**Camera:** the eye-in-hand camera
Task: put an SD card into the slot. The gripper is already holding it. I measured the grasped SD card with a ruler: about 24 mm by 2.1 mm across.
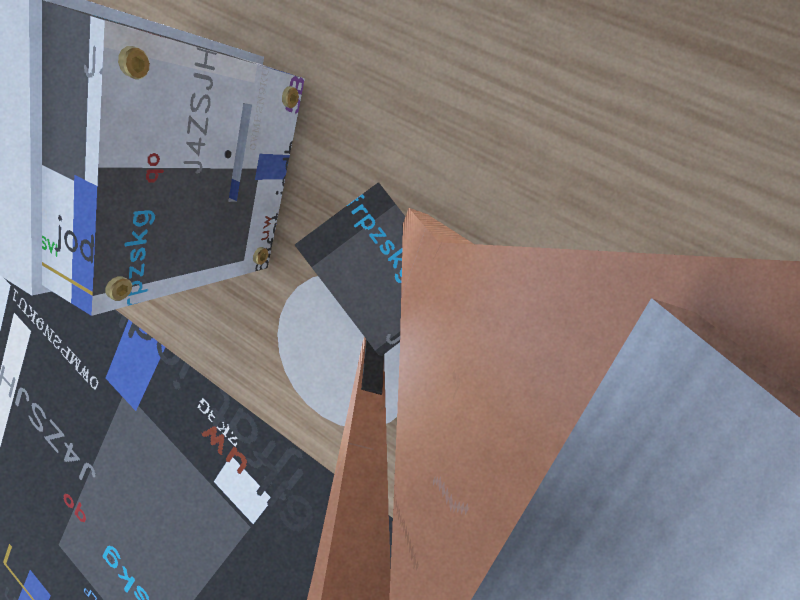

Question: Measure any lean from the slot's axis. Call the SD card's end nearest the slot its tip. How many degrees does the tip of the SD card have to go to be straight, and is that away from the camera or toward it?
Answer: 11°, away from the camera
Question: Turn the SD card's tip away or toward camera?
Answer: away
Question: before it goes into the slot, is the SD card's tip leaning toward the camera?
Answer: yes
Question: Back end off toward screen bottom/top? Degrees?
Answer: Toward screen bottom, 29°
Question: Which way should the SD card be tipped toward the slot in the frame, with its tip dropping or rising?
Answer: dropping
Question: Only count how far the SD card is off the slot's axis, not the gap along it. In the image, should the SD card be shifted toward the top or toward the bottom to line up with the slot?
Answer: Toward the top
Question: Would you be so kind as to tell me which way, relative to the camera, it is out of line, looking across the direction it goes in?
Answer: Toward the camera
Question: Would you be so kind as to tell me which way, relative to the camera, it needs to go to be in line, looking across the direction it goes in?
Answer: Away from the camera
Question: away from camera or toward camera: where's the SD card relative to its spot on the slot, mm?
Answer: toward camera, 3.0 mm
